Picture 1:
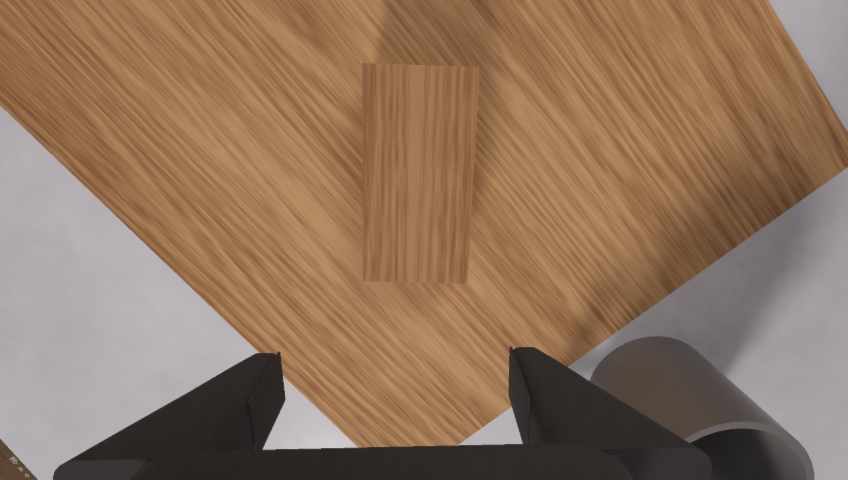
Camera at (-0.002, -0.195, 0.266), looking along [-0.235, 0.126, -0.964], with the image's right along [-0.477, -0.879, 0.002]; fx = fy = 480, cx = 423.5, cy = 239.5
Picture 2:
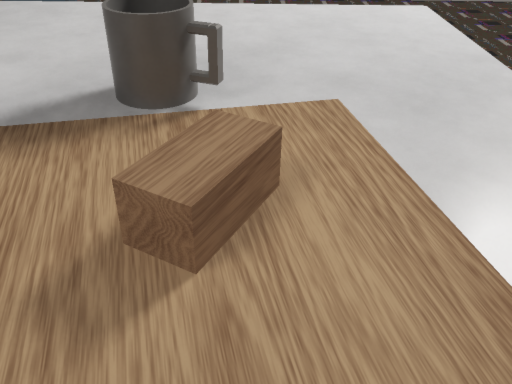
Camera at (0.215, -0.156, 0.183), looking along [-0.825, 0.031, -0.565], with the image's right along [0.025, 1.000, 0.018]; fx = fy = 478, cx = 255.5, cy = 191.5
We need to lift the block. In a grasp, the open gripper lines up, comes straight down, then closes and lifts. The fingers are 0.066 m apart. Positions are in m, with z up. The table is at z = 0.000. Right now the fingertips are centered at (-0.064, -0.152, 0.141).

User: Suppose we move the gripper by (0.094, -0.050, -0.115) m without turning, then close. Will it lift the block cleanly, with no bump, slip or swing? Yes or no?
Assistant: No
